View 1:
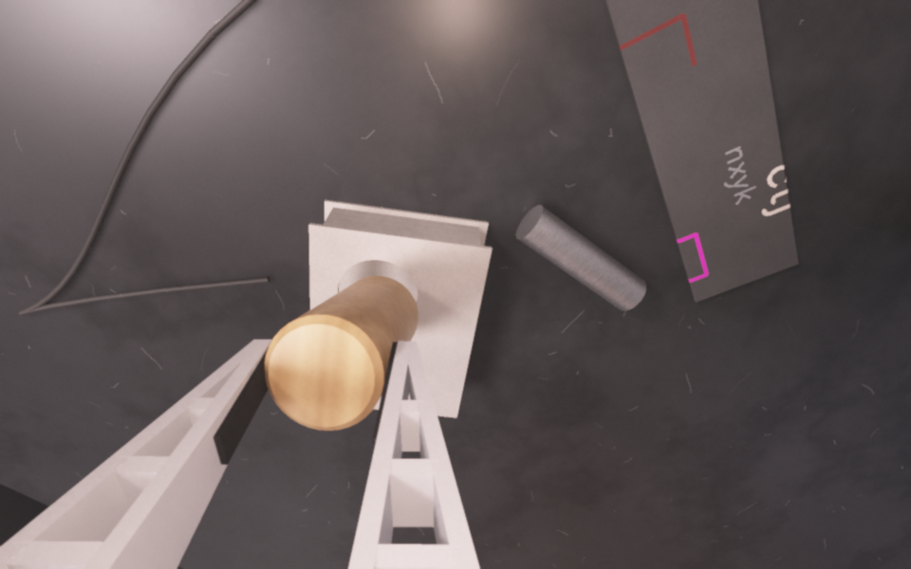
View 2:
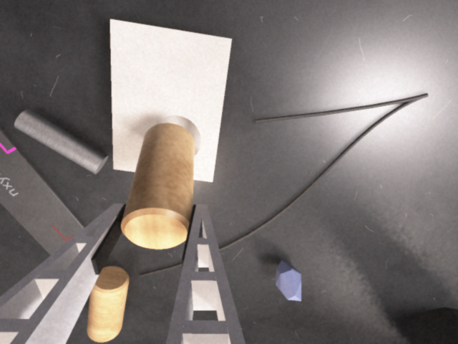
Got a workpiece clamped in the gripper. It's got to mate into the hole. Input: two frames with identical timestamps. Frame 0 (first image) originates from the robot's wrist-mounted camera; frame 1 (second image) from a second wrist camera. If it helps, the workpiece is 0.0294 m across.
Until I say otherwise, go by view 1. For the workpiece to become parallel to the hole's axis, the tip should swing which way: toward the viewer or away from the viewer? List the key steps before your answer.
Tip at (379, 314)
50 mm back along its center line: (337, 359)
If it were straight, that would be at (354, 417)
The difference has a component of 44.2 px toward the viewer
At about 2.71 px/mm, that's 44.2 / 2.71 = 16.3 mm
Its back end leans asin(16.3 / 50) = 19° that way, so its tip points away from the viewer
Answer: Toward
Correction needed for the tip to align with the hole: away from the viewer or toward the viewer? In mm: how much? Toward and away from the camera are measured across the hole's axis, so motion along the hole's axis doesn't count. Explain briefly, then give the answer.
View 1: tip at (379, 314), hole at (377, 295)
View 2: tip at (169, 142), hole at (176, 139)
Let g be the gap along the axis, d the offset away from view 1's camera, and s the offset to the right in view 1
s ≈ 2.4 mm
In view 1 it looks 6.8 mm out along the axis: 0.55 g + 0.83 d - 0.01 s = 6.8
In view 2 it looks 3.3 mm out along the axis: 0.33 g - 0.9 d + 0.28 s = 3.3
Solving: g = 10.8 mm, d = 1.0 mm
Answer: Toward, 1.0 mm
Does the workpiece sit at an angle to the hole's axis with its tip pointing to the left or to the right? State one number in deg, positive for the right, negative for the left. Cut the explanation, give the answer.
9
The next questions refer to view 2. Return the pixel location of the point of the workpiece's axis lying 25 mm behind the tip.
(165, 171)
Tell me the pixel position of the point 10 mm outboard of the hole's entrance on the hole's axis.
(173, 144)
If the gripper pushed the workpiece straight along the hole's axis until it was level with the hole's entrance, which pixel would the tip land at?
(173, 137)
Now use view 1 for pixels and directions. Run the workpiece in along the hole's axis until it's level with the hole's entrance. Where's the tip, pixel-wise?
(383, 298)
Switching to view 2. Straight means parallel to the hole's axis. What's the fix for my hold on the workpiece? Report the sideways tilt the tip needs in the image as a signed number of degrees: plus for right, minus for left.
4°
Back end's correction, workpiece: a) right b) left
b
